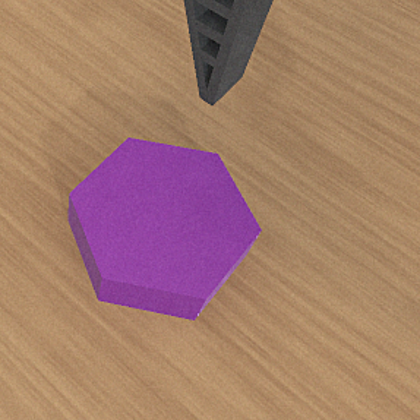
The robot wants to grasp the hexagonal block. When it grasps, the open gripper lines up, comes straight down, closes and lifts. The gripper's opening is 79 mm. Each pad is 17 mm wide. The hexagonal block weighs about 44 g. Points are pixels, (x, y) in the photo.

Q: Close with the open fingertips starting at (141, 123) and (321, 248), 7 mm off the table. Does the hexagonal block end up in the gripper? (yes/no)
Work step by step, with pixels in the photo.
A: Way in: clear.
The fingers overlap it by 11 mm from their tips.
They meet a corner or a slope.
That's too steep for friction to hold.
Answer: no
